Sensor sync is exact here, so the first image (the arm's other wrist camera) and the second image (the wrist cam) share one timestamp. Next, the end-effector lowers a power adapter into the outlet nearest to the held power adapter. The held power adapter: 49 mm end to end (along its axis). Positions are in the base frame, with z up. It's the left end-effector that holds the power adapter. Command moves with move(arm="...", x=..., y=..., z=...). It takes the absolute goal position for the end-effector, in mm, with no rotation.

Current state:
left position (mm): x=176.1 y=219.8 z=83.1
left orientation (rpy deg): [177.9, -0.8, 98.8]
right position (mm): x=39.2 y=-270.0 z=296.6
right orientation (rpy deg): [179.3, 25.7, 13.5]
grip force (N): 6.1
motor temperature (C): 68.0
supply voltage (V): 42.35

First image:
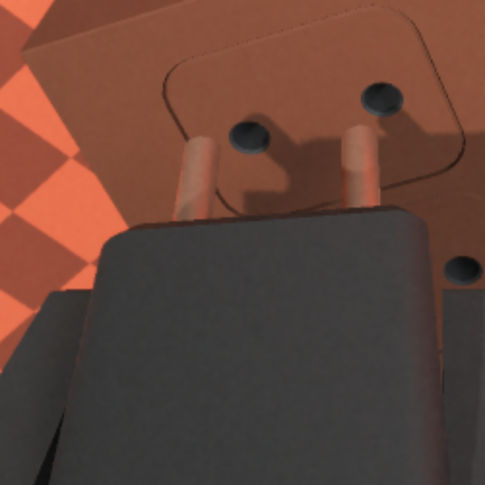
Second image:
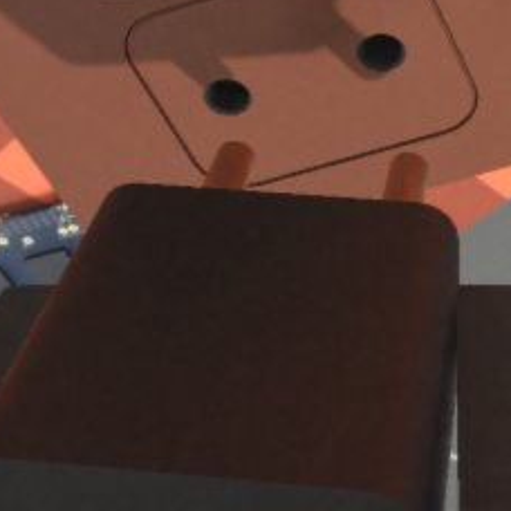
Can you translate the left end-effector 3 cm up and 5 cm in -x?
move(arm="left", x=126.1, y=219.8, z=113.1)
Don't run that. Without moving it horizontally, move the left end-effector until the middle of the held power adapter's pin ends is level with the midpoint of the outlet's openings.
move(arm="left", x=176.1, y=219.8, z=74.6)
